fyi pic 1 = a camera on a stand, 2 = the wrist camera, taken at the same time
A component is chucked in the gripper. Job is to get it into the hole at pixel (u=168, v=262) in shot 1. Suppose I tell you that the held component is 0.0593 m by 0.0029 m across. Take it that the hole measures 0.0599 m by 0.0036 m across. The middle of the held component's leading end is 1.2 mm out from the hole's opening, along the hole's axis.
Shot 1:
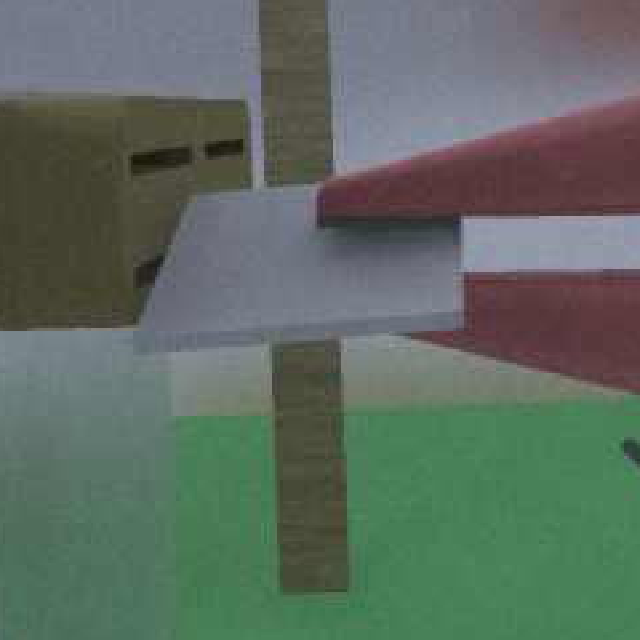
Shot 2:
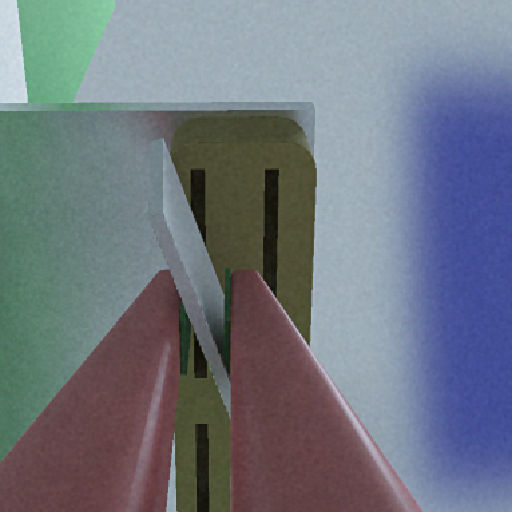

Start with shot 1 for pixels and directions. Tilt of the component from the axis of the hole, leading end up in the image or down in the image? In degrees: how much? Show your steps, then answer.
Leading end at (164, 267)
50 mm back along its center line: (454, 241)
If it were straight, that would be at (455, 258)
The difference has a component of 16.2 px up in the image
At about 5.94 px/mm, that's 16.2 / 5.94 = 2.7 mm
Its back end leans asin(2.7 / 50) = 3° that way, so its leading end points down in the image
So: 3° down

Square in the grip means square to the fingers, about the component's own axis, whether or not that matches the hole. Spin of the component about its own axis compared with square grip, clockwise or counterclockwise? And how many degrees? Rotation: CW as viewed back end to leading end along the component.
19° counterclockwise

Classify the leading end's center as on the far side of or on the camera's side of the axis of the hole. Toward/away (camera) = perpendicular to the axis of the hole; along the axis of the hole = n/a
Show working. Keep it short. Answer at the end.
Shot 1: leading end at (164, 267), hole at (168, 262)
Shot 2: leading end at (198, 245), hole at (199, 279)
Let g be the gap along the axis, d the offset away from shot 1's camera, and s the offset downward in shot 1
s ≈ 0.9 mm
In shot 1 it looks -0.7 mm out along the axis: 0.98 g + 0.18 d = -0.7
In shot 2 it looks -8.4 mm out along the axis: 0.45 g + 0.89 d - 0.04 s = -8.4
Solving: g = 1.1 mm, d = -10.0 mm
So: Camera's side

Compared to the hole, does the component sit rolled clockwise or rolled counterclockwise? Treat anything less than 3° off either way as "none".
Counterclockwise

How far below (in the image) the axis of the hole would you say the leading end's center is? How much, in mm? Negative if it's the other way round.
0.9

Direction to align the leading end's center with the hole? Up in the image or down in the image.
Up

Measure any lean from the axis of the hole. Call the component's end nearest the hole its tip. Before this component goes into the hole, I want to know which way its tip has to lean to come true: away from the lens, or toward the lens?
Toward the lens

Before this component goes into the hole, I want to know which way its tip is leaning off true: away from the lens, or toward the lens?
Away from the lens

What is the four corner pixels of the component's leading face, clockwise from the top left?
(189, 195), (191, 209), (134, 355), (131, 338)

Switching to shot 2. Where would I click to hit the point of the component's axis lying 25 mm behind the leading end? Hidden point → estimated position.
(203, 288)

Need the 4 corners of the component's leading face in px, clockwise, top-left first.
(151, 141), (163, 137), (241, 340), (231, 343)

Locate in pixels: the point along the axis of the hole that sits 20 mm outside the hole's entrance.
(197, 316)

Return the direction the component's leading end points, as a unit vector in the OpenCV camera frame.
[-0.08, -0.34, 0.94]

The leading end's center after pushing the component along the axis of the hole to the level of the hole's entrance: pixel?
(198, 243)

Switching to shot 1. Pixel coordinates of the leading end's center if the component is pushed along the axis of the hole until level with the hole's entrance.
(157, 267)

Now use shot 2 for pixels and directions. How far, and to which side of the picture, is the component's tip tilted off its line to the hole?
3° to the left

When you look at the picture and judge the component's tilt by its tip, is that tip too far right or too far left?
The tip is too far left.
